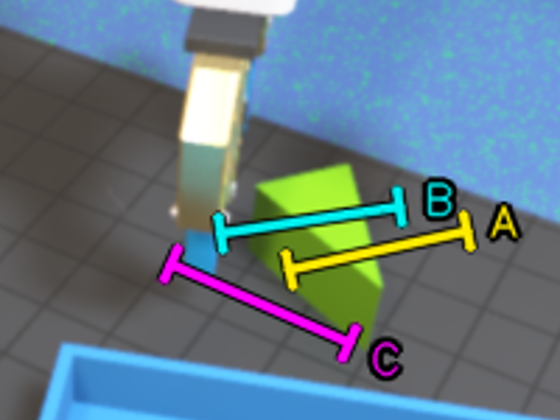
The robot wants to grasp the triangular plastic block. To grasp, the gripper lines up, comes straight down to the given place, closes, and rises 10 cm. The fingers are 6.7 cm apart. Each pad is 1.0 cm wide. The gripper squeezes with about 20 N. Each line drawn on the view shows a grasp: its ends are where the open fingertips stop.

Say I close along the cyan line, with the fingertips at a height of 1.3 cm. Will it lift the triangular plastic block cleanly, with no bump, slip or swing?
Yes
